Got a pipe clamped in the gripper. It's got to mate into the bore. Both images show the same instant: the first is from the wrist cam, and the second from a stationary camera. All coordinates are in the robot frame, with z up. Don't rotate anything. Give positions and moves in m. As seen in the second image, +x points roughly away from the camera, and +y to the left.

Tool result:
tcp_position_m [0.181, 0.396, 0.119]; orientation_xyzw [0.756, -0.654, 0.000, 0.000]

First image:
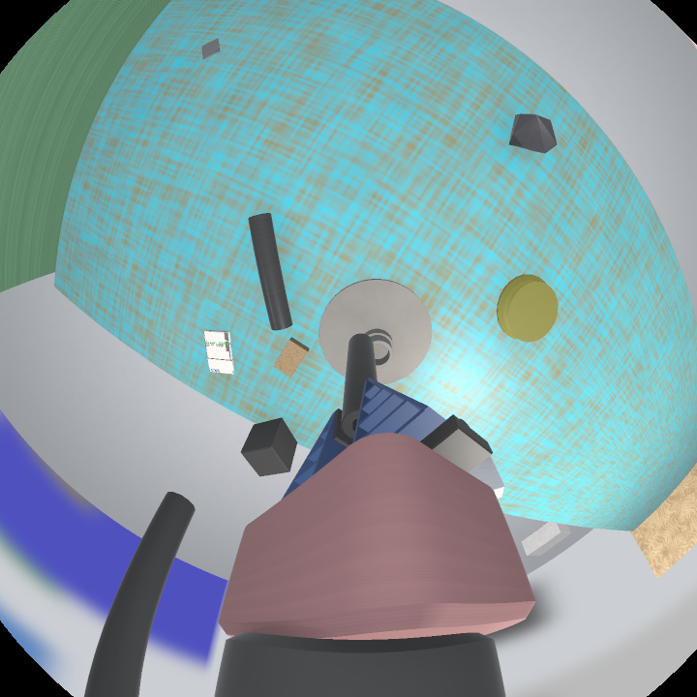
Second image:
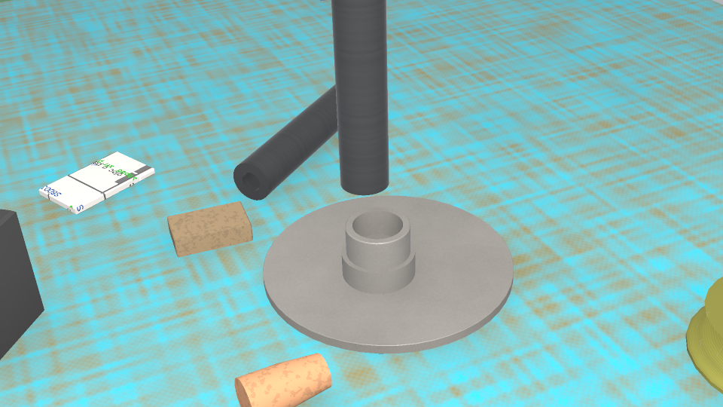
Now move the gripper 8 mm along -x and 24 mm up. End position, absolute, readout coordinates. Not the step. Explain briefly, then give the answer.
Now at [0.181, 0.396, 0.119]
Move by [-0.008, 0.000, 0.024]
x: 0.181 - 0.008 = 0.173
y: 0.396 + 0.000 = 0.396
z: 0.119 + 0.024 = 0.143
=> [0.173, 0.396, 0.143]
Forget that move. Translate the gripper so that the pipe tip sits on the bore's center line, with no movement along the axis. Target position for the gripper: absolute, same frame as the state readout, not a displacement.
[0.162, 0.393, 0.119]
